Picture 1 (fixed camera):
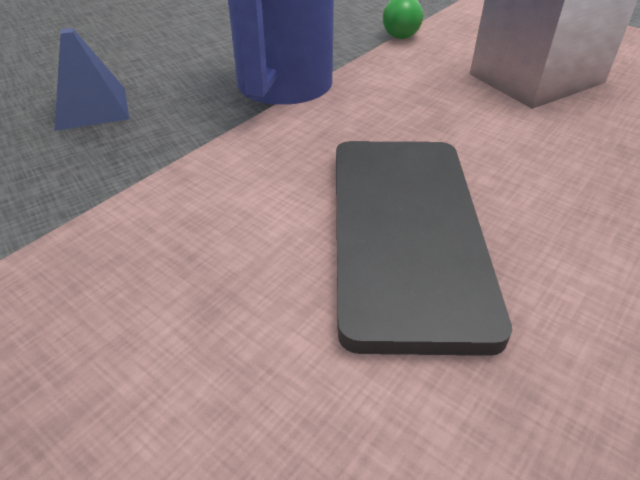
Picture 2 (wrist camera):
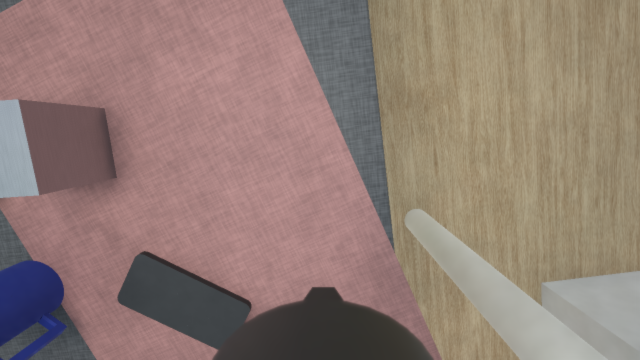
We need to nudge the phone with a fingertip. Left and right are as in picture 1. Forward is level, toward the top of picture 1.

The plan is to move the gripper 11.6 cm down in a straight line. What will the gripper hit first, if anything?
Nothing
